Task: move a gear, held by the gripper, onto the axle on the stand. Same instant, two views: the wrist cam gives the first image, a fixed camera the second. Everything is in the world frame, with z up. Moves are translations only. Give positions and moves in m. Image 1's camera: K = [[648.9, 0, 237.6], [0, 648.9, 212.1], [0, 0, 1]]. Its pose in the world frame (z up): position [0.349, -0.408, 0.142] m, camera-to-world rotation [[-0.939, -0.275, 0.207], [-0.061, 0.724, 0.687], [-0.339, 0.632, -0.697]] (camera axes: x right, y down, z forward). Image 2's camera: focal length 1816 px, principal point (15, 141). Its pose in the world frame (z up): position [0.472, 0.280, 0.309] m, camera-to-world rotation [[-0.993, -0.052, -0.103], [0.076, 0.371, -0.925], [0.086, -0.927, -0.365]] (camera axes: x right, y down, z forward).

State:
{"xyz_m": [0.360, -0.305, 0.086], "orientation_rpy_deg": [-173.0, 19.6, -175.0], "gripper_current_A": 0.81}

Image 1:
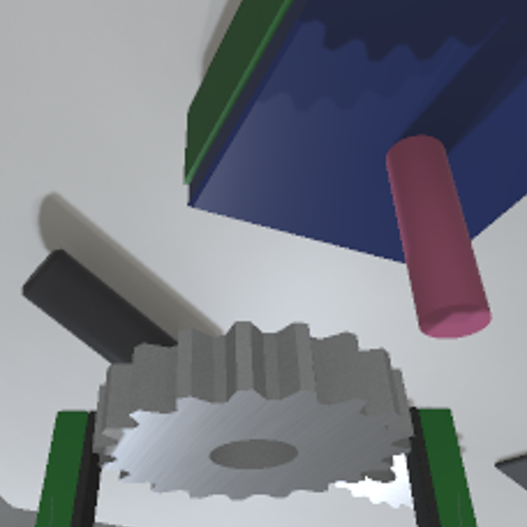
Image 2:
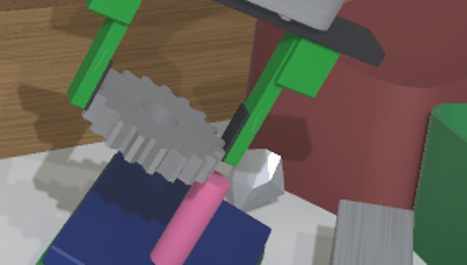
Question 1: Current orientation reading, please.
[-173.0, 19.6, -175.0]

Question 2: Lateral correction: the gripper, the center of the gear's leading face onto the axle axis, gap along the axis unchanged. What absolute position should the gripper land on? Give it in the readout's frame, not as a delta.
[0.327, -0.316, 0.075]

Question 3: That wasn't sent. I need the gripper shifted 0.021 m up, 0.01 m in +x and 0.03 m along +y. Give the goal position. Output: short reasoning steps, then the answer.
Now at [0.360, -0.305, 0.086]
Move by [0.010, 0.030, 0.021]
x: 0.360 + 0.010 = 0.370
y: -0.305 + 0.030 = -0.275
z: 0.086 + 0.021 = 0.107
Final answer: [0.370, -0.275, 0.107]
